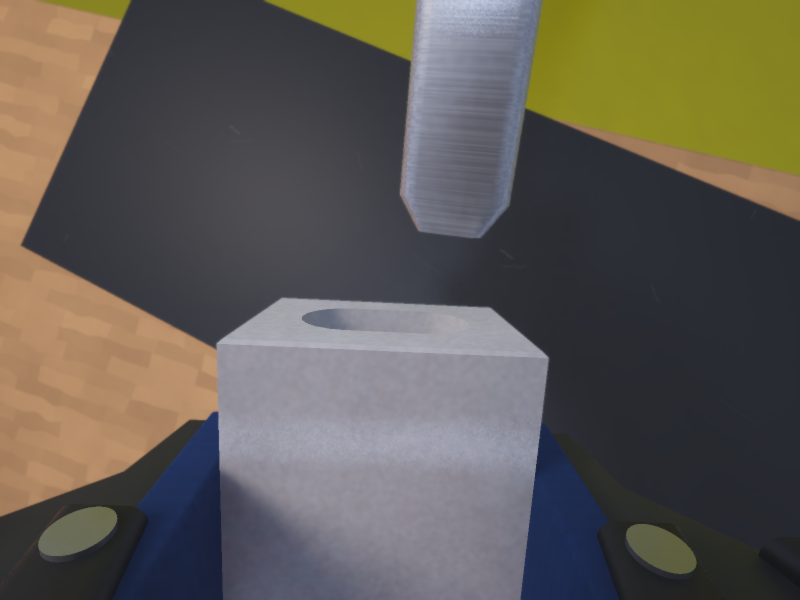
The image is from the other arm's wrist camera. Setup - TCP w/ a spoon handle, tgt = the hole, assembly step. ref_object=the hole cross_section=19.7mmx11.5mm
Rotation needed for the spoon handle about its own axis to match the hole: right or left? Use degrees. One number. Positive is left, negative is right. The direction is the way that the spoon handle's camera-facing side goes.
-13.1
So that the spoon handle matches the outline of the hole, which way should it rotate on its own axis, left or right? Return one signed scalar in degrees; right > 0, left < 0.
13.1
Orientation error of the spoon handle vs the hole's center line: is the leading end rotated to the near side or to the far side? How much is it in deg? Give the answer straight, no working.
7.7 degrees to the far side
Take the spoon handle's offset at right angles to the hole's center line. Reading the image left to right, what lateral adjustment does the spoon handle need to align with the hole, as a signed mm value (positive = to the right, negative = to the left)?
-7 mm
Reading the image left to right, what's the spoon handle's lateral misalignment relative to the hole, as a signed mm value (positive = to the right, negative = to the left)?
+7 mm
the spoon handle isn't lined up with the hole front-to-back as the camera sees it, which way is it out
back, away from the camera
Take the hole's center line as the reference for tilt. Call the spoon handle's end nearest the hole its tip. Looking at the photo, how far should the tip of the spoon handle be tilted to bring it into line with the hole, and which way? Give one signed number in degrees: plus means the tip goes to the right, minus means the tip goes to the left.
2.5°
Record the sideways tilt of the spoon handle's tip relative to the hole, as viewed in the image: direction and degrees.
Left, 2.5°
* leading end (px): (449, 233)
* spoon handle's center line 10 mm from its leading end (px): (460, 146)
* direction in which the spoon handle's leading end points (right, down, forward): [-0.09, 0.95, 0.31]
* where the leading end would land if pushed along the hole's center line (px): (443, 317)
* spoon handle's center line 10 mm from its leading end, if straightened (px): (455, 147)
